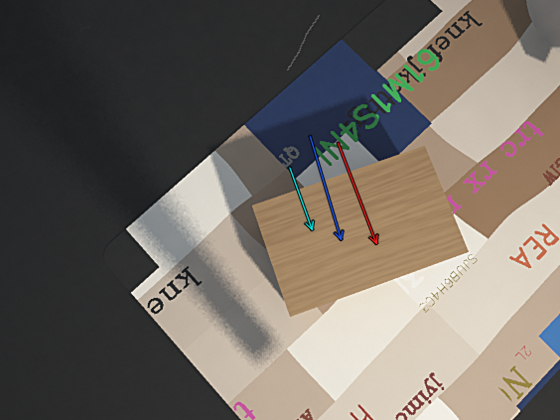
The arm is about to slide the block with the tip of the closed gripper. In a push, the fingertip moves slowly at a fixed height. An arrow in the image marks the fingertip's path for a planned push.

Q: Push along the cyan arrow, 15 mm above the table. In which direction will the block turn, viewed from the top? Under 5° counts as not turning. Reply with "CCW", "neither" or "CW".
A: CCW
